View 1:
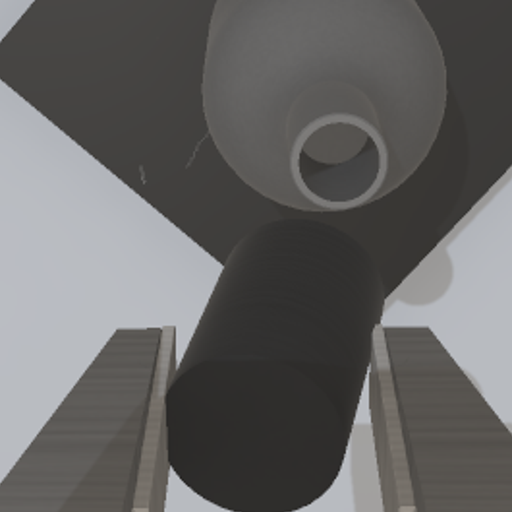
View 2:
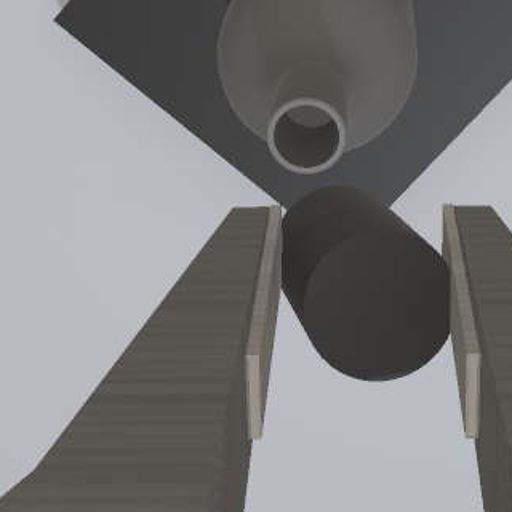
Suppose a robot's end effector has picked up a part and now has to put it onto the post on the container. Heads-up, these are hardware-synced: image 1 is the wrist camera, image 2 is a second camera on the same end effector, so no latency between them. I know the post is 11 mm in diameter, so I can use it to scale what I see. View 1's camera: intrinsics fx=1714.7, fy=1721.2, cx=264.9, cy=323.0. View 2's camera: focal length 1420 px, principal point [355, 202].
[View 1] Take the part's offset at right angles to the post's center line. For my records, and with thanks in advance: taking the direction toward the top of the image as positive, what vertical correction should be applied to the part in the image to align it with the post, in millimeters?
+1 mm
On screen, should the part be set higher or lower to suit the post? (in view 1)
higher
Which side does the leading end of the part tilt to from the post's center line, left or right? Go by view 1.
Right
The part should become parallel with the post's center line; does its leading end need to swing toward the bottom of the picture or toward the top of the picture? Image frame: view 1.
Down
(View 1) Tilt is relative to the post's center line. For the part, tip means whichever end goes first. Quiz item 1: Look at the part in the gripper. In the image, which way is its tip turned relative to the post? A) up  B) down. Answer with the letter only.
A
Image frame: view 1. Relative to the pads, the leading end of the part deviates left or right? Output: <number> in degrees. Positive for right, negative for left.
11
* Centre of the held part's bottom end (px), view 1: [303, 291]
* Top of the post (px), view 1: [339, 162]
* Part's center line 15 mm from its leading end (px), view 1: [271, 379]
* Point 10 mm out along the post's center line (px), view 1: [343, 184]
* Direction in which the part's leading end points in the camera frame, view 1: [0.19, -0.48, 0.86]
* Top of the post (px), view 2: [306, 136]
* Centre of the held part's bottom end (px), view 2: [337, 251]
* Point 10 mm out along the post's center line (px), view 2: [303, 161]
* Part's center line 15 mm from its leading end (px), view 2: [363, 284]
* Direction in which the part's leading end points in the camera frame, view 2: [-0.18, -0.18, 0.97]
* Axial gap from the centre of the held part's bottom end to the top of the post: 43 mm
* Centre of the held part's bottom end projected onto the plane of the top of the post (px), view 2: [344, 128]
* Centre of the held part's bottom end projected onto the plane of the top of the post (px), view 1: [291, 173]
